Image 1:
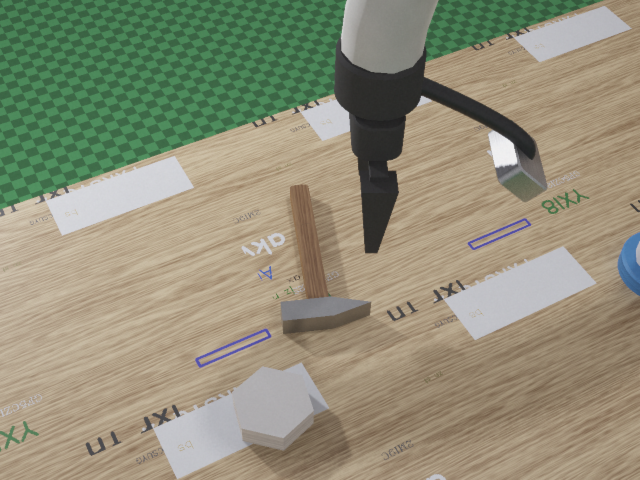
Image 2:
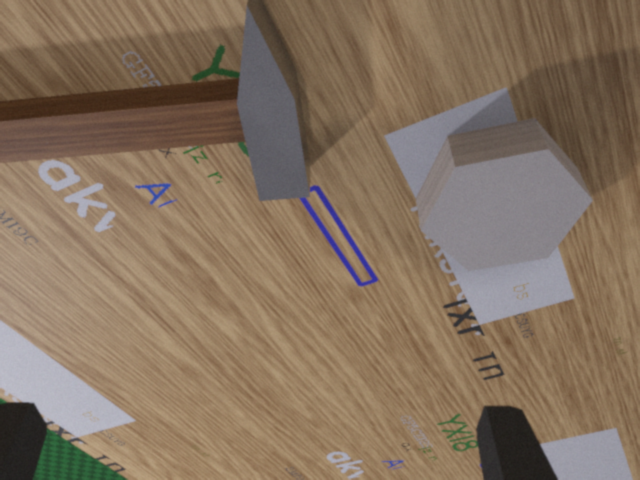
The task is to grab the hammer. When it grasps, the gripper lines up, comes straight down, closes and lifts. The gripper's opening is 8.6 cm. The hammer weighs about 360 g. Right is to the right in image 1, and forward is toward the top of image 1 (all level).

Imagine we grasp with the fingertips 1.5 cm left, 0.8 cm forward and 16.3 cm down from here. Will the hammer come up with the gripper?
Yes
